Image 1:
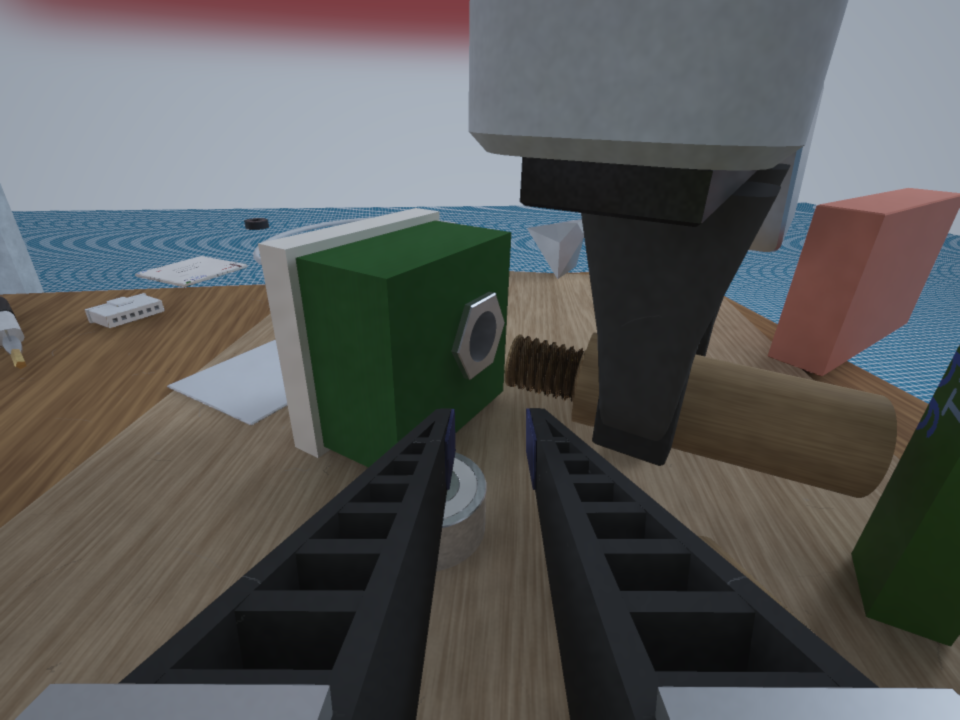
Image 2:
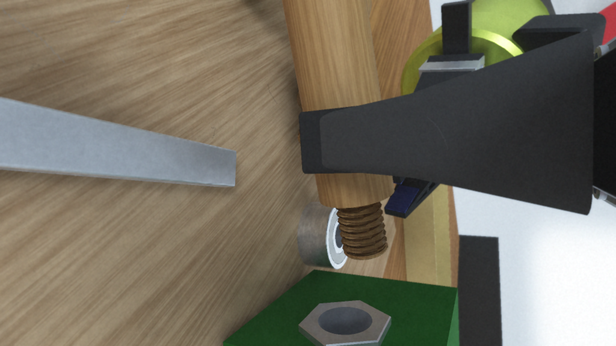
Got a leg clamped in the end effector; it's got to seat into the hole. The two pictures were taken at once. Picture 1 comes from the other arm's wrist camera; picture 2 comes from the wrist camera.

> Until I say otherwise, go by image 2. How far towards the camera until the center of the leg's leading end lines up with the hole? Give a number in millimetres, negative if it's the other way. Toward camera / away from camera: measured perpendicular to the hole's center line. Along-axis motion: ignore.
12.9
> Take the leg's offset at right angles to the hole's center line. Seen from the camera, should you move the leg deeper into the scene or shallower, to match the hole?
Shallower
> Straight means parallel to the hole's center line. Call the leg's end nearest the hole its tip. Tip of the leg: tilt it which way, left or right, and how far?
6° to the left
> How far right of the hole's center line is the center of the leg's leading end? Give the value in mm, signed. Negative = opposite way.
8.2
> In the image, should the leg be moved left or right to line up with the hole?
Left
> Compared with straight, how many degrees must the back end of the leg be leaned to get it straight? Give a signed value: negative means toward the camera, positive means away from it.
+8°
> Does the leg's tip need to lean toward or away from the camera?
It needs to lean toward the camera.
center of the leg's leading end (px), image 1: [512, 359]
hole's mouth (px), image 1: [483, 336]
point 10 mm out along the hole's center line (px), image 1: [509, 343]
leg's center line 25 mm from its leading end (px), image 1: [599, 380]
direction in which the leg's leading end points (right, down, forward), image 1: [-0.93, -0.23, 0.29]
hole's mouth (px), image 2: [344, 319]
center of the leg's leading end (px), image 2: [365, 249]
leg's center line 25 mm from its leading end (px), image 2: [354, 182]
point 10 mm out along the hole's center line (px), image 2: [343, 289]
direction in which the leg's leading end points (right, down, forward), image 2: [0.19, 0.96, 0.21]
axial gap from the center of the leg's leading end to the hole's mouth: 18.8 mm
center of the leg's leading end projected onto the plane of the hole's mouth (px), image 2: [368, 301]
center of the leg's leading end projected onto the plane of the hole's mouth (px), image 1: [458, 344]
